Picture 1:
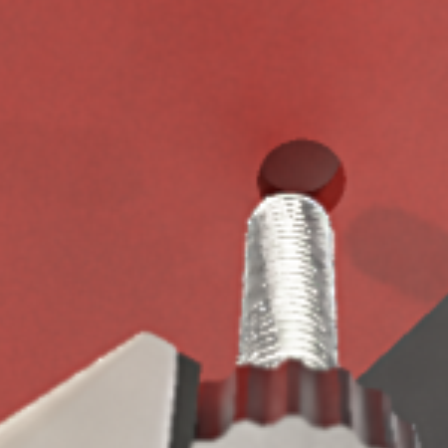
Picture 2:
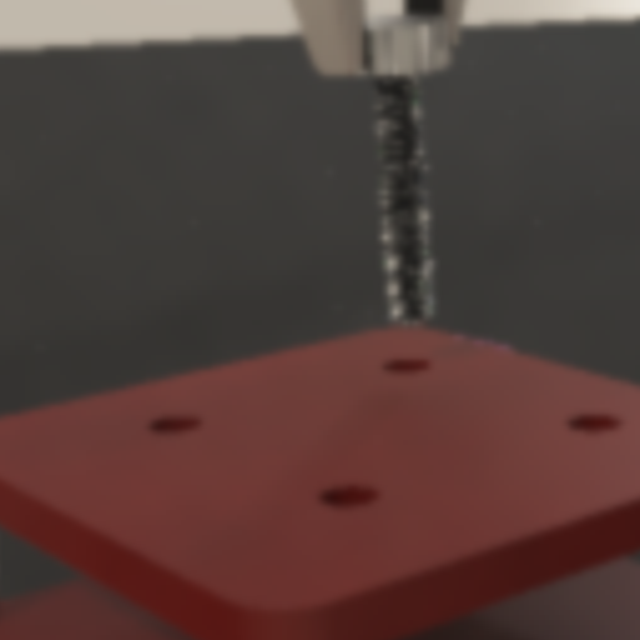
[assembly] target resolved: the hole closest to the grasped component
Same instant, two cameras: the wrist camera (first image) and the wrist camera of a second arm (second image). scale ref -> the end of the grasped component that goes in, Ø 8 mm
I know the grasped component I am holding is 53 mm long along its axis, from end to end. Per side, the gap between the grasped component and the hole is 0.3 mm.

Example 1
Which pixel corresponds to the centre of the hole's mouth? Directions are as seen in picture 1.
(301,181)
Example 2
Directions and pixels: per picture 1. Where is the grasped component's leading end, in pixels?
(289,230)
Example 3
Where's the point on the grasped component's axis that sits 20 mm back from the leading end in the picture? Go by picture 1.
(288,325)
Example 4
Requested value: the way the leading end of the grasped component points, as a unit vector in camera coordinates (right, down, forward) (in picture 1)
[0.00, -0.25, 0.97]
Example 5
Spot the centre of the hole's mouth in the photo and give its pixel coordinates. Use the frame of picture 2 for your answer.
(407,365)
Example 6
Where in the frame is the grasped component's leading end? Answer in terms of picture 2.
(411,317)
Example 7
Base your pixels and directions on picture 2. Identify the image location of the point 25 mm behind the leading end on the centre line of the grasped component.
(402,179)
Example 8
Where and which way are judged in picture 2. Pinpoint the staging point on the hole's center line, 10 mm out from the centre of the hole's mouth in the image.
(404,311)
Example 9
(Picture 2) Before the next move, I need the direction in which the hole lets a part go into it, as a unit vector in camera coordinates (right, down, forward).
[0.05, 0.99, 0.14]
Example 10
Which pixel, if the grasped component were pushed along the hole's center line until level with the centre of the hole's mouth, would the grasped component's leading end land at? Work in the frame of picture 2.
(413,368)
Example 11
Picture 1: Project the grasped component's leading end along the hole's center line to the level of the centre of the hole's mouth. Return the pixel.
(287,194)
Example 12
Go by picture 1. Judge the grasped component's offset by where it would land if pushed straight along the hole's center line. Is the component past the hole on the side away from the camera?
Yes
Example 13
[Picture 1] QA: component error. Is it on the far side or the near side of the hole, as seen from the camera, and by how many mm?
Far side, 1.2 mm
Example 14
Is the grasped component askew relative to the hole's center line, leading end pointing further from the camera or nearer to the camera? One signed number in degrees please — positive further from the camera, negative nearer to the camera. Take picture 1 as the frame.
1
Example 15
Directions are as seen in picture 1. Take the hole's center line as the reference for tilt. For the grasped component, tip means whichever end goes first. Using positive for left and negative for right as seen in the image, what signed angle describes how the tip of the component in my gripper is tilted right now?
-2°
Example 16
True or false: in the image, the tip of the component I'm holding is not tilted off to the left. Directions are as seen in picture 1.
True
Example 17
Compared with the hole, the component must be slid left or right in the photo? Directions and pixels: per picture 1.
Right
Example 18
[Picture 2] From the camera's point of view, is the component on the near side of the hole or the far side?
The near side.
